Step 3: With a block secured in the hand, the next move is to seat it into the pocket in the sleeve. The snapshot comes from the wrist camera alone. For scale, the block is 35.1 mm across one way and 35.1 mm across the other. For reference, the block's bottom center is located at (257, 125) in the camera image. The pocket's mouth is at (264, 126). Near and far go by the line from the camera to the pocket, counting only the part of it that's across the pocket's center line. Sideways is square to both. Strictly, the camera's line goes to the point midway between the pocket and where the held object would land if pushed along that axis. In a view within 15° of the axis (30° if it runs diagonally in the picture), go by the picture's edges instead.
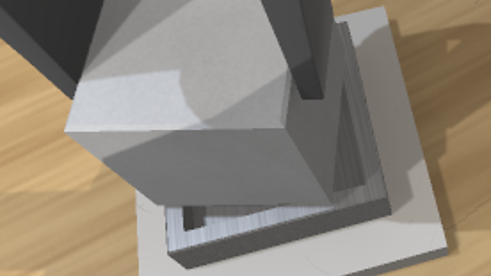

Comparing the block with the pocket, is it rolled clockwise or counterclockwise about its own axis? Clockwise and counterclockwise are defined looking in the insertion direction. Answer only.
clockwise
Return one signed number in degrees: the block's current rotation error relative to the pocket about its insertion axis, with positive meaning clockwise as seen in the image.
15
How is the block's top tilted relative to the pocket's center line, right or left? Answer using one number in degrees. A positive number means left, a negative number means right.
2
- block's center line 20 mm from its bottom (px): (228, 82)
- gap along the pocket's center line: 2 mm
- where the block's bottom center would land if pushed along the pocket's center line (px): (259, 128)
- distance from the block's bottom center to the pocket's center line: 1 mm
